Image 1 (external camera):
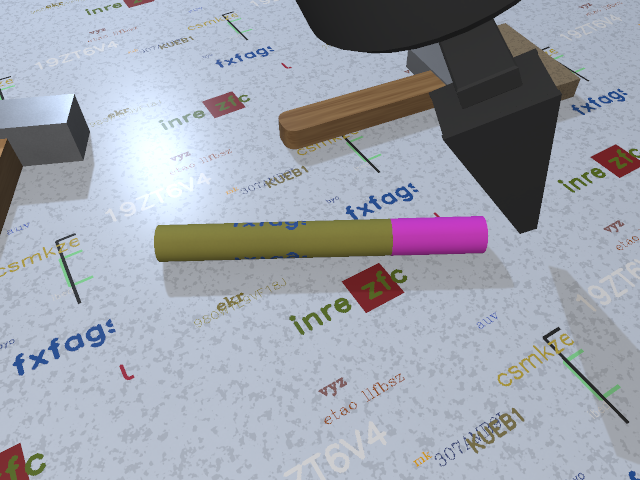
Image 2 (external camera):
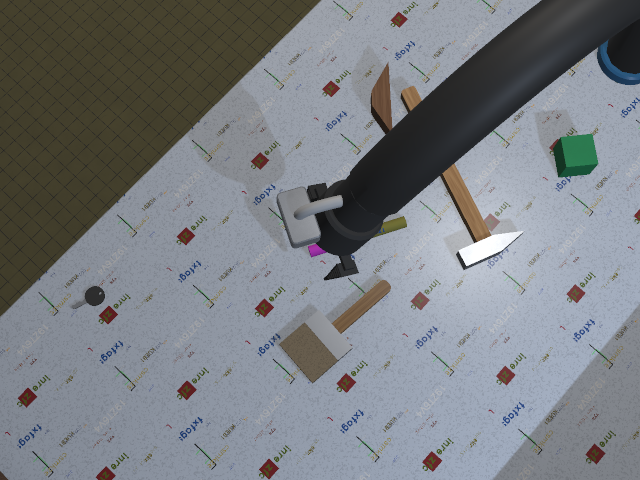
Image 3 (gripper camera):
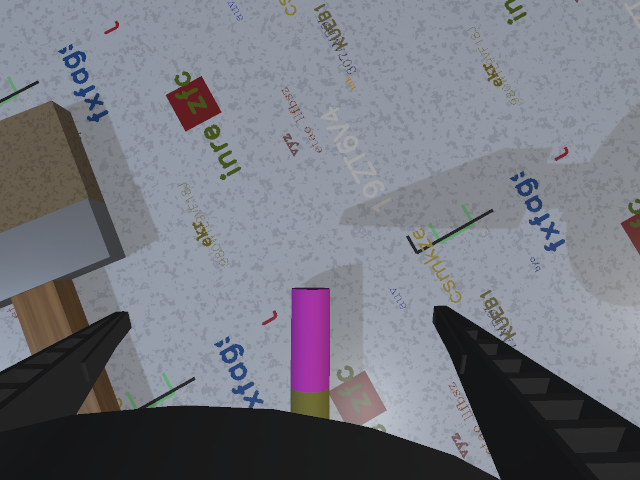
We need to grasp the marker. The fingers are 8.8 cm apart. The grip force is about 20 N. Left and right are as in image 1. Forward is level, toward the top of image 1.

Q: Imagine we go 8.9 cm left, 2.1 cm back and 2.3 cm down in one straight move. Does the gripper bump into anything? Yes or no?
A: No
